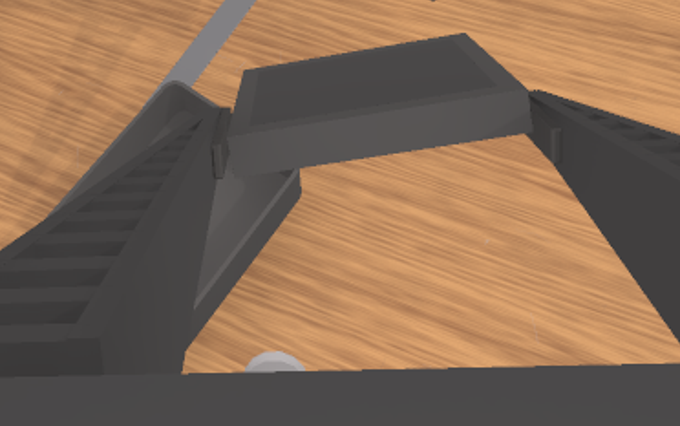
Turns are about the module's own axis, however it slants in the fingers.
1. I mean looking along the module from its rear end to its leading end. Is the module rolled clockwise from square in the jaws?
no

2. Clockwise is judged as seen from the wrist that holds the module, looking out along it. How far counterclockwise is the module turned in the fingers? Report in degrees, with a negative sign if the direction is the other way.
6

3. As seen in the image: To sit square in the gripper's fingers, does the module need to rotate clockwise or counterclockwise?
clockwise

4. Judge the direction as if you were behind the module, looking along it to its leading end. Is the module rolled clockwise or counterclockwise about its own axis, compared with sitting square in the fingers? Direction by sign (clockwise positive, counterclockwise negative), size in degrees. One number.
-6
